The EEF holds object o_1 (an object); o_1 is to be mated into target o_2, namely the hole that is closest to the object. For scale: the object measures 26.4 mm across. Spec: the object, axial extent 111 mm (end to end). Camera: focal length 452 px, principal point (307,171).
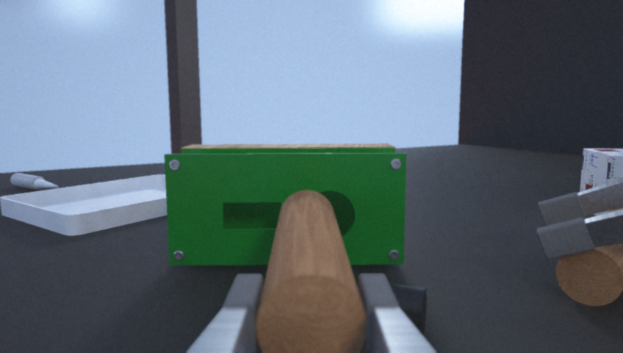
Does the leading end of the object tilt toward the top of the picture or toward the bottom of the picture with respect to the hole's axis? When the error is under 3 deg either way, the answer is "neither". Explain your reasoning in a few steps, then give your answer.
Leading end at (306,217)
50 mm back along its center line: (308,248)
If it were straight, that would be at (305,248)
The difference has a component of 0.0 px toward the bottom of the picture
At about 2.6 px/mm, that's 0.0 / 2.6 = 0.0 mm
Its tail end leans asin(0.0 / 50) = 0° that way
So: neither

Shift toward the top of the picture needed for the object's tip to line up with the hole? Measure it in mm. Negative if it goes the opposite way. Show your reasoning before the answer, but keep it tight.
Leading end at (306,217), hole at (329,215)
Gap along the axis ≈ 18.9 mm
Pushed straight in, it lands at (307,208)
Its miss has a component of 7.2 px toward the top of the picture
Scale that way ≈ 1.87 px/mm
Offset = 7.2 / 1.87 = 3.9 mm
So: -3.9

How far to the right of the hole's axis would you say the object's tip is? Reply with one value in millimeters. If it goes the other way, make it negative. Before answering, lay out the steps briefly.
Leading end at (306,217), hole at (329,215)
Gap along the axis ≈ 18.9 mm
Pushed straight in, it lands at (307,208)
Its miss has a component of 22.6 px to the left
Scale that way ≈ 1.91 px/mm
Offset = 22.6 / 1.91 = 11.8 mm
So: -11.8
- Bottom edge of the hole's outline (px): (329,240)
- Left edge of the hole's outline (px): (304,215)
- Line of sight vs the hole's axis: 14 deg
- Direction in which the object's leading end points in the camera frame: [-0.01, -0.14, 0.99]
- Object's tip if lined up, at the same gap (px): (331,224)
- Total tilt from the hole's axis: 1 deg
